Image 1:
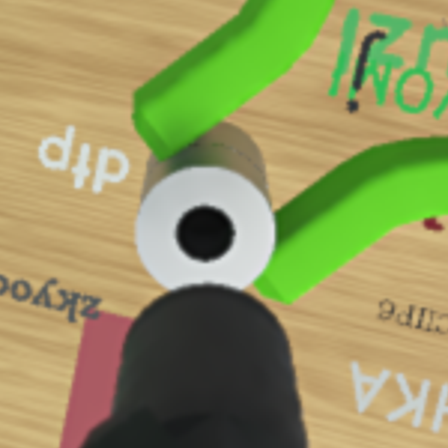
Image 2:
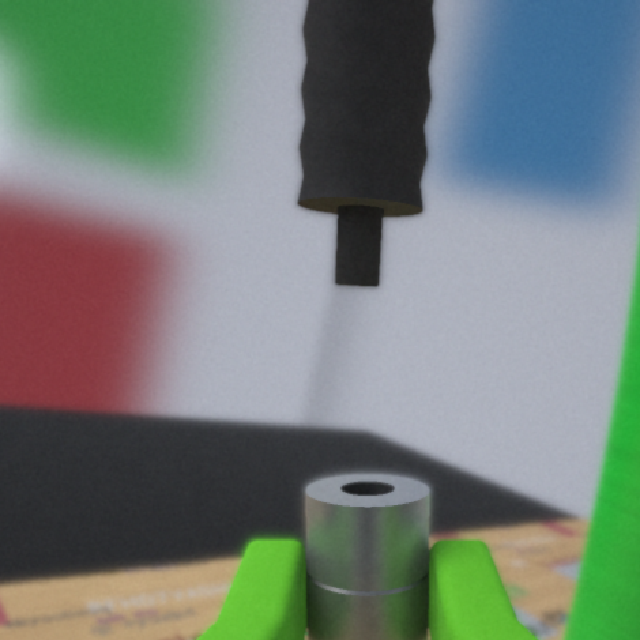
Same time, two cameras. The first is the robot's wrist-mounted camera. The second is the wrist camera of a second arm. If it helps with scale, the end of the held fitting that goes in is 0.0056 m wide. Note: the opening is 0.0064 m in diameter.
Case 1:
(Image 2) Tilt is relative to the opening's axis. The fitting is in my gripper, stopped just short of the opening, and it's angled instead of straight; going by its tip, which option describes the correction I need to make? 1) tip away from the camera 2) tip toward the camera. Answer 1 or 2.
2

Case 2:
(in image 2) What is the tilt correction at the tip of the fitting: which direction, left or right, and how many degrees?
Right, 3°

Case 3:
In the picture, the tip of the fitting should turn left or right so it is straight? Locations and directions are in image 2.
right

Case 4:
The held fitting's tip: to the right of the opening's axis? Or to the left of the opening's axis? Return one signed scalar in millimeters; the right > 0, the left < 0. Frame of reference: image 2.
-1.3

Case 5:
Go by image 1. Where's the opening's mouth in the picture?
(205, 233)

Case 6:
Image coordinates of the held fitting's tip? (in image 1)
(206, 332)

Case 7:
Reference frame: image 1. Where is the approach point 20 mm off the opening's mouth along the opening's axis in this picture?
(204, 298)

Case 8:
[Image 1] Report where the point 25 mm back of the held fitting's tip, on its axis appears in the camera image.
(206, 437)

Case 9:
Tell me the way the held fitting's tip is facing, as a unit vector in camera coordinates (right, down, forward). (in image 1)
[0.00, -0.23, 0.97]

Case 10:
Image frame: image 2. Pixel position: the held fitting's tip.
(356, 286)

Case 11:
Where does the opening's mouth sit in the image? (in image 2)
(367, 488)

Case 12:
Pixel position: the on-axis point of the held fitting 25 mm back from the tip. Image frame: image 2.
(367, 63)

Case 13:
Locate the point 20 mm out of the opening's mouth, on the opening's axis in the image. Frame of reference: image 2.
(367, 328)

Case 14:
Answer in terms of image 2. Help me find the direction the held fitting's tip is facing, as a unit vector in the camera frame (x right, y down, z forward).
[-0.05, 0.98, 0.18]

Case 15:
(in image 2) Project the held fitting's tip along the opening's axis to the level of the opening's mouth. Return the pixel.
(357, 486)

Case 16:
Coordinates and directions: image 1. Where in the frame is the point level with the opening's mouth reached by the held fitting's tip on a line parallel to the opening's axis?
(207, 246)

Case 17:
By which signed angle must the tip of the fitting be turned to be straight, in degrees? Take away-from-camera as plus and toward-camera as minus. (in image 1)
-4°

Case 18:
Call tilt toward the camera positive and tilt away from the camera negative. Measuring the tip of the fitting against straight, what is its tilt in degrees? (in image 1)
-4°
